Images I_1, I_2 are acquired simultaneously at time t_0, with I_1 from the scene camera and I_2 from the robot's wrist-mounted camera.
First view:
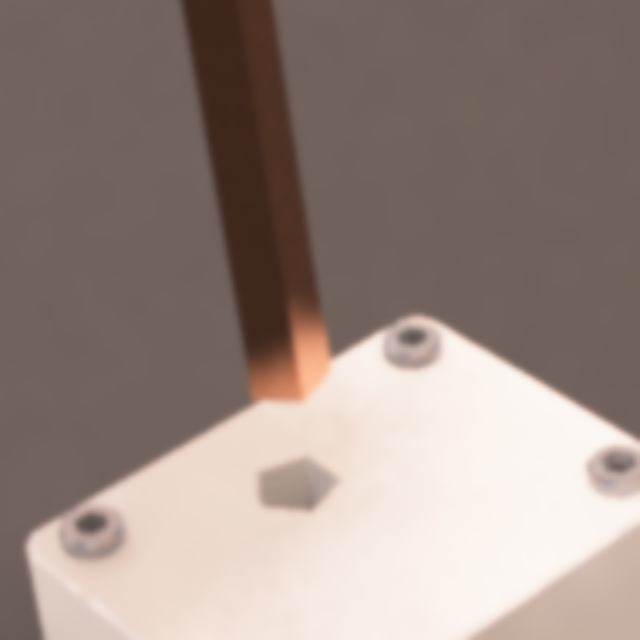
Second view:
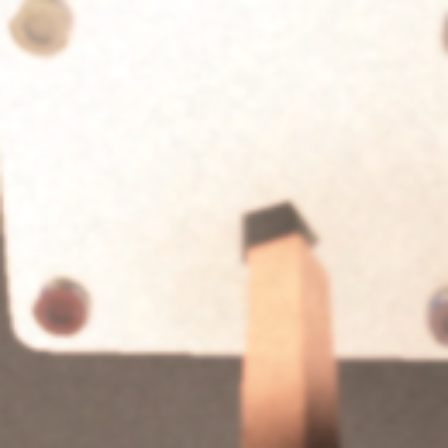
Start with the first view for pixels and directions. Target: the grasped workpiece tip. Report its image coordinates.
[287, 380]
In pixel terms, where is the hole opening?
[295, 484]
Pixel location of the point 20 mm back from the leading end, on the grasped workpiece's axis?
[257, 205]
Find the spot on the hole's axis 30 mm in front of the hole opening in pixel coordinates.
[264, 227]
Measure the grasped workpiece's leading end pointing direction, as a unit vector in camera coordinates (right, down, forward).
[0.13, 0.83, 0.55]
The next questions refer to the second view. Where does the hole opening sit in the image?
[276, 239]
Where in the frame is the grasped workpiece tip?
[285, 274]
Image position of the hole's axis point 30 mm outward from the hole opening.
[257, 375]
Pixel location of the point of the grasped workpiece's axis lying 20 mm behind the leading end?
[286, 370]
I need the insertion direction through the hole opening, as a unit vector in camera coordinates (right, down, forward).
[0.05, -0.53, 0.85]
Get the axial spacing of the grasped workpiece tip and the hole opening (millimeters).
15.2 mm
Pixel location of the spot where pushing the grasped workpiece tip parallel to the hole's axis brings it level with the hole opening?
[292, 211]
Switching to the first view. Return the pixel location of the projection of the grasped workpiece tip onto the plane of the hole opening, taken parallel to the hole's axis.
[302, 506]
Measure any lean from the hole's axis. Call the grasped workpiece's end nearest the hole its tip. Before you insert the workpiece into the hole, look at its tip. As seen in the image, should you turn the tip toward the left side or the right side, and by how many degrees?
The left side, 2 degrees
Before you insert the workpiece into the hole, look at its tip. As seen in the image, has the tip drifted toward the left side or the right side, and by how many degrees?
The right side, 2 degrees
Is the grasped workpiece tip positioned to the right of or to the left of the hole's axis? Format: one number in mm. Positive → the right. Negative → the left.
0.4
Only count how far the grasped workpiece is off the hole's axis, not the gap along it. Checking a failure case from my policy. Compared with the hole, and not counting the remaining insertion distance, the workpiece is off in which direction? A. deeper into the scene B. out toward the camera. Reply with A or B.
B
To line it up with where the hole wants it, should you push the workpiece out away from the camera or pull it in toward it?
Push out
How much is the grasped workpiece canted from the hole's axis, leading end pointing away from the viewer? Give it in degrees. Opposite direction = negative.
2
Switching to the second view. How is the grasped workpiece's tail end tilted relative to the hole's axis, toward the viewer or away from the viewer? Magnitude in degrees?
Toward, 1°
